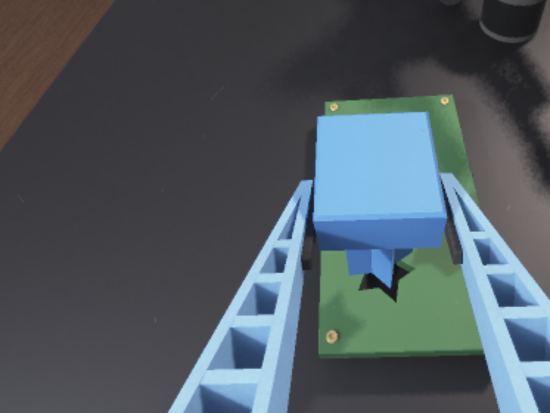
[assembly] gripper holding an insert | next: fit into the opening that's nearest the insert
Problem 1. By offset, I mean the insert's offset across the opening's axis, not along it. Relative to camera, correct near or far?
Far
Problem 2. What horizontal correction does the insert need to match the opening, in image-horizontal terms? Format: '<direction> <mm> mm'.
right 2.2 mm
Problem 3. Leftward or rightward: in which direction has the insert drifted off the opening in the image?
Leftward
